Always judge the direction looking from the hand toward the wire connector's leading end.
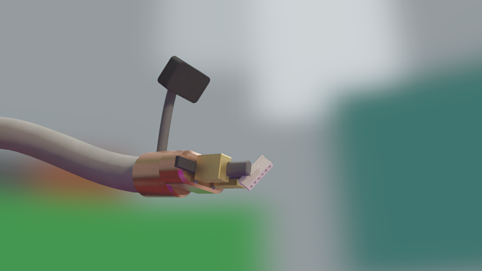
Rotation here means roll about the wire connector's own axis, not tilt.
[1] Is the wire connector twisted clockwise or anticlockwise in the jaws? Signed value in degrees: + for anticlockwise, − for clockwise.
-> 19
